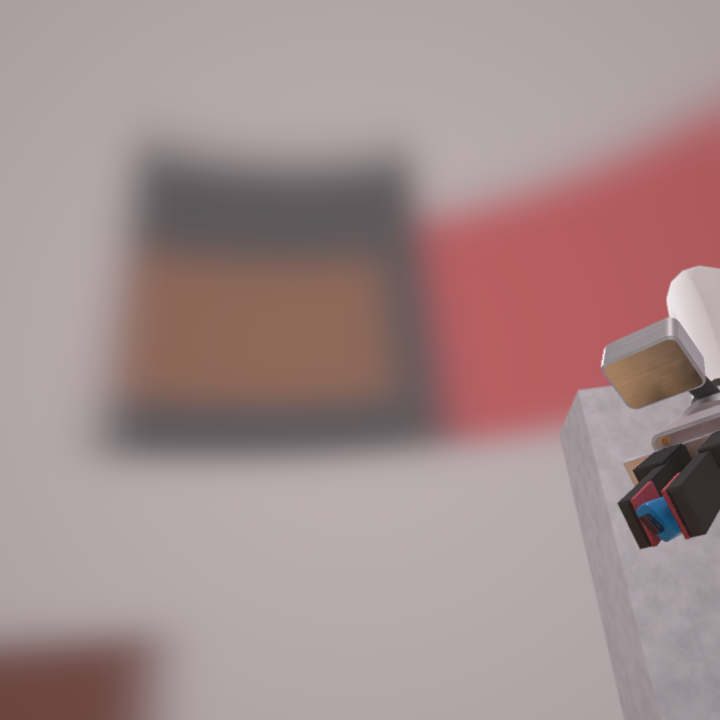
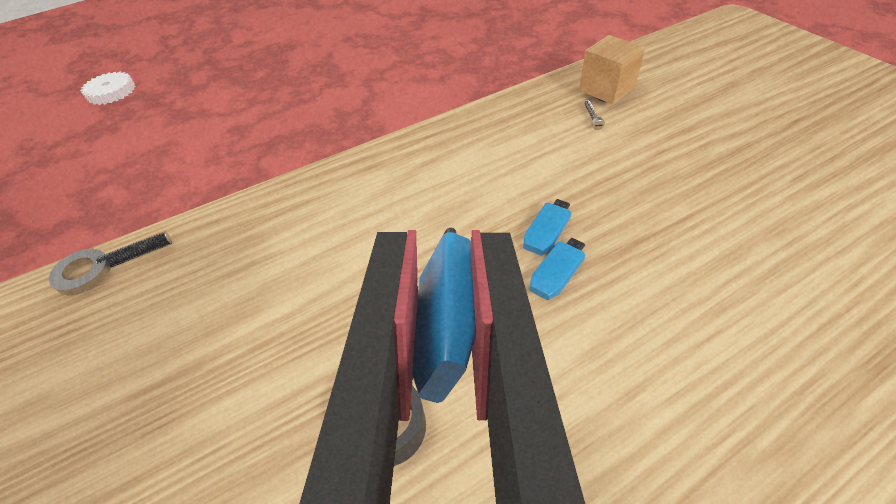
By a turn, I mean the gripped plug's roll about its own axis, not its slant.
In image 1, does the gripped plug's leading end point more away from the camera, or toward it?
toward

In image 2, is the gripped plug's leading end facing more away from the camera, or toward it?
away

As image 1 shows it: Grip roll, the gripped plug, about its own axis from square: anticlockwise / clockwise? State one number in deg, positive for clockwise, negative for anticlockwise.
-24

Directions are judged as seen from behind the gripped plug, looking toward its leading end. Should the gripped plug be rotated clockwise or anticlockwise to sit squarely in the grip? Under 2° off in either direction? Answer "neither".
anticlockwise
